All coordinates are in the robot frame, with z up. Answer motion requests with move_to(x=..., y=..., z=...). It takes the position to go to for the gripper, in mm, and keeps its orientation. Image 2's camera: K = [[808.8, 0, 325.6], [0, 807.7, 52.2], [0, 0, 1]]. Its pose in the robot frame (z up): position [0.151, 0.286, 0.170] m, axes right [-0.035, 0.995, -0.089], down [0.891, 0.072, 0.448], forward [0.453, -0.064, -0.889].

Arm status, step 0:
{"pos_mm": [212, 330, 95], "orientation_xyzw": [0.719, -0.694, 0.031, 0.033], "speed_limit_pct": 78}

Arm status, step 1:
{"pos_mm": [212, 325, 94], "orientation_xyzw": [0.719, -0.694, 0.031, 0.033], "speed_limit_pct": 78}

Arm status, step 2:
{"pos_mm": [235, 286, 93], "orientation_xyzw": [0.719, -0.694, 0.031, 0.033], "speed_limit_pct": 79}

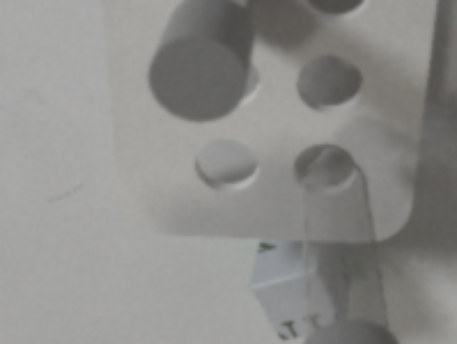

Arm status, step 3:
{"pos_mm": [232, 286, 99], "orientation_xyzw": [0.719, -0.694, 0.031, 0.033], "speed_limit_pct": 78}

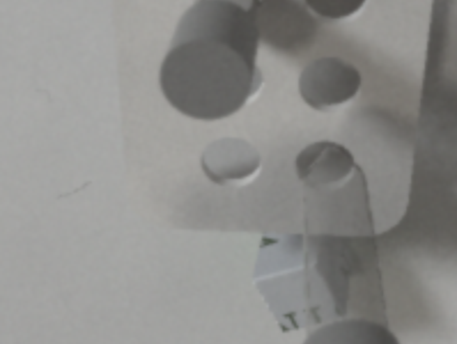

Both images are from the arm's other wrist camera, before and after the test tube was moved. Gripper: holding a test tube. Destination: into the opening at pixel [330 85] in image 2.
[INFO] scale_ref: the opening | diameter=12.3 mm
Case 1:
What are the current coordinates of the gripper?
[232, 286, 99]

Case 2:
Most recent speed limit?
78%

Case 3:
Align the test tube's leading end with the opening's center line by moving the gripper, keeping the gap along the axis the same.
move_to(x=227, y=286, z=99)

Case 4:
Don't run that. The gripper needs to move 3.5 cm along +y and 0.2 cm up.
move_to(x=232, y=321, z=101)
